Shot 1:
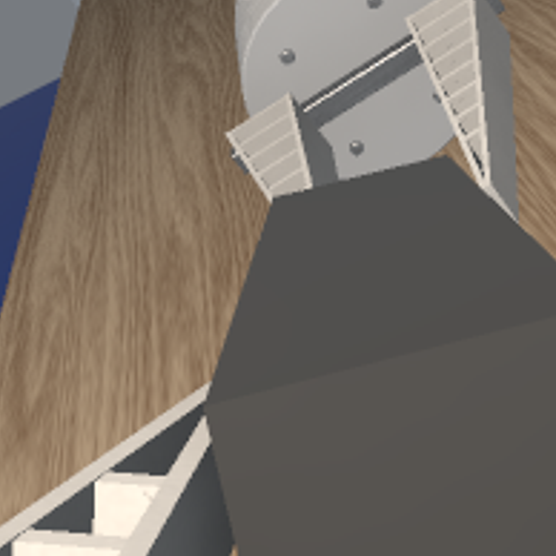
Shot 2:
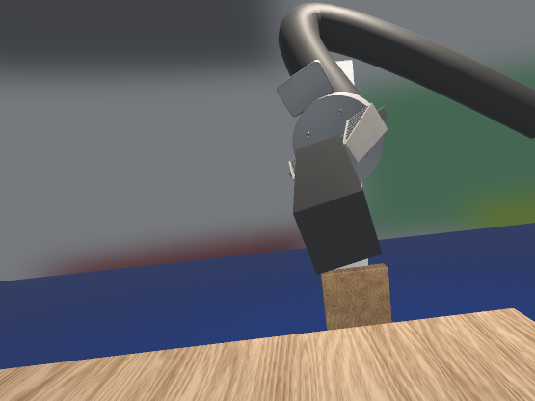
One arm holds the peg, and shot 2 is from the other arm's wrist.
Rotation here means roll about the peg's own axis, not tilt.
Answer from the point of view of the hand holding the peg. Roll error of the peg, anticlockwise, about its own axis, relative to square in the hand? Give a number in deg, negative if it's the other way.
+17
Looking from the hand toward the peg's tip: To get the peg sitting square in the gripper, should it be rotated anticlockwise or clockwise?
Clockwise
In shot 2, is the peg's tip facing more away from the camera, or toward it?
Toward
